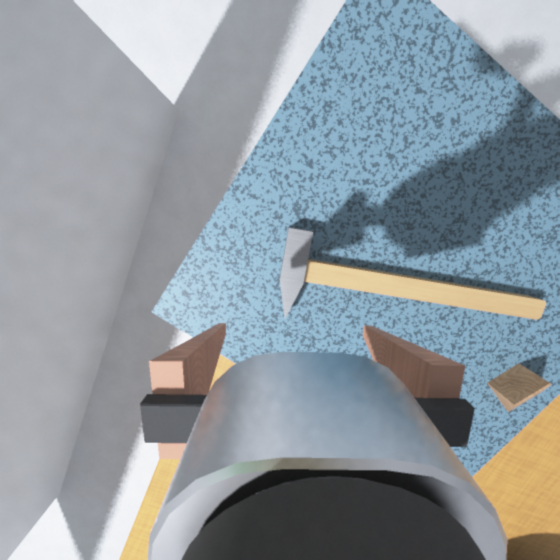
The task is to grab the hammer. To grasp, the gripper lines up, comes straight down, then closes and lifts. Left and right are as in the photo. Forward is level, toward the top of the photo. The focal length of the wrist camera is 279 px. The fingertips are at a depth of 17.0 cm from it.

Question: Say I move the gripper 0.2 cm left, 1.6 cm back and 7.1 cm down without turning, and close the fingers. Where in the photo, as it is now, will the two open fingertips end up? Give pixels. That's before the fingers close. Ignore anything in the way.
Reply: (240, 313) and (336, 314)

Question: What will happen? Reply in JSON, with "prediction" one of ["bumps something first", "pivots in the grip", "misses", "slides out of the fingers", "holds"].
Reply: {"prediction": "misses"}

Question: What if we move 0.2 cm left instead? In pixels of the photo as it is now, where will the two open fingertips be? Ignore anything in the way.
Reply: (222, 328) and (360, 330)

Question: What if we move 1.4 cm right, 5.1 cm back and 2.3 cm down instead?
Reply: (254, 380) and (369, 382)

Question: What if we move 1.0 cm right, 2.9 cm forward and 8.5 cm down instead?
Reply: (254, 259) and (349, 260)

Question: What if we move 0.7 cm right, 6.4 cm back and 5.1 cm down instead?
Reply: (249, 375) and (349, 377)

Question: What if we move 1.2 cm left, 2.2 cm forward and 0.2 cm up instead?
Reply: (202, 295) and (346, 297)

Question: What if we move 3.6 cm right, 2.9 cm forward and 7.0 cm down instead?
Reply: (283, 262) and (383, 263)

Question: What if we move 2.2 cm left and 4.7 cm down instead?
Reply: (209, 304) and (317, 305)
